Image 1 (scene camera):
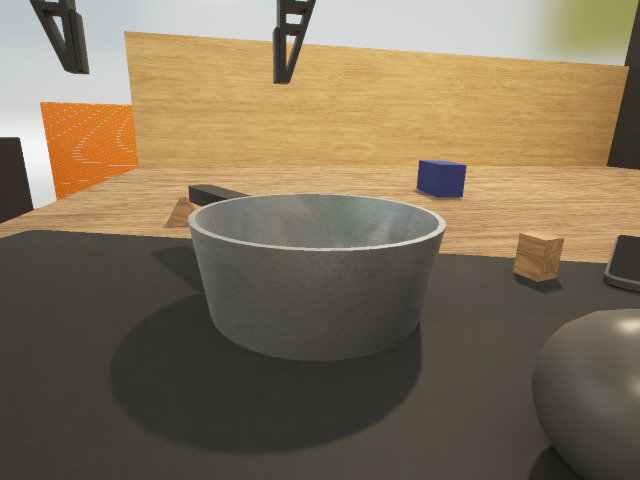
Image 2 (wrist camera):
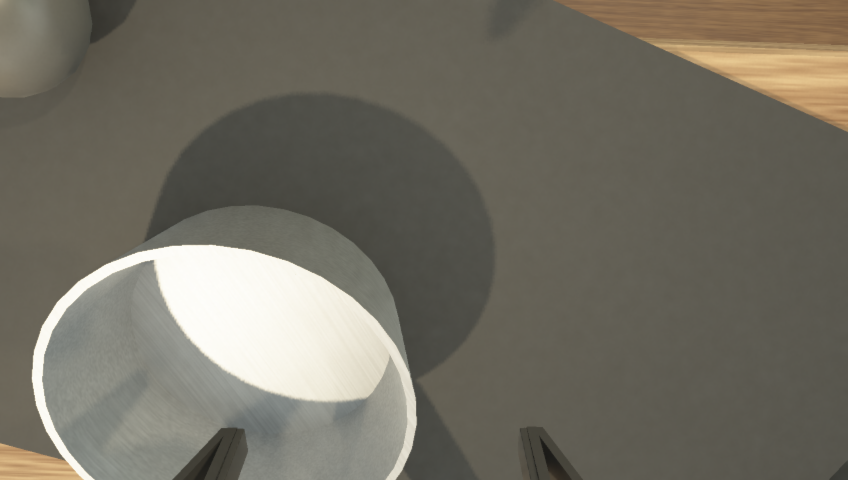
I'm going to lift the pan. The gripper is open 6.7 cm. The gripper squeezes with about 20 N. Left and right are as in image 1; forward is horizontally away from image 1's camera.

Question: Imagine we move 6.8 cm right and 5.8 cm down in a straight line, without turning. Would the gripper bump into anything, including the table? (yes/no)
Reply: no
